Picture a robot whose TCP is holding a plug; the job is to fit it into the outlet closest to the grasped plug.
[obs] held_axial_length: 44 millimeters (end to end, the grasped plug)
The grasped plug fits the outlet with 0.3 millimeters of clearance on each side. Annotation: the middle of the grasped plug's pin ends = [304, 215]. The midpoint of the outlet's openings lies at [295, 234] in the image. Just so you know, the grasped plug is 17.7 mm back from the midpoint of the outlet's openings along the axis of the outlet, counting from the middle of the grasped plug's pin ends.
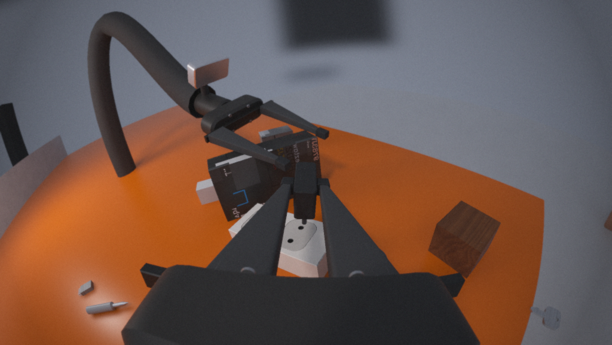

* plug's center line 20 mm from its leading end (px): [304, 199]
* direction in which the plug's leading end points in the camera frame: [-0.03, 0.82, 0.57]
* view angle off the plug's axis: 45°
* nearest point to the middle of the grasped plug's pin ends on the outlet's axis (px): [292, 220]
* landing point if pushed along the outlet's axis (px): [306, 229]
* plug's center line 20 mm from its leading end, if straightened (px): [301, 197]
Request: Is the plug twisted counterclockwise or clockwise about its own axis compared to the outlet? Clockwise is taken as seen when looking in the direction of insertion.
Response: counterclockwise
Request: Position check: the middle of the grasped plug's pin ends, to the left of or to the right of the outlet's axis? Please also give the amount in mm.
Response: right, 11.0 mm
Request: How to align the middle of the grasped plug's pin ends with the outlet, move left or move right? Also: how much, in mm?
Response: left, 11.0 mm
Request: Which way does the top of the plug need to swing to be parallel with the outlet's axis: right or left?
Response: left
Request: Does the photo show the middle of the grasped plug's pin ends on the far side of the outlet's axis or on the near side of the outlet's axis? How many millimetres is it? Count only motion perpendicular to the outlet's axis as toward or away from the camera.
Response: far side, 3.5 mm
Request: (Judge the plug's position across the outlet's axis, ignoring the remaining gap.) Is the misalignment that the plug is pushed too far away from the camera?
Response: Yes
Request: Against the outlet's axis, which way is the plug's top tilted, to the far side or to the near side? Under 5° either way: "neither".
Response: near side
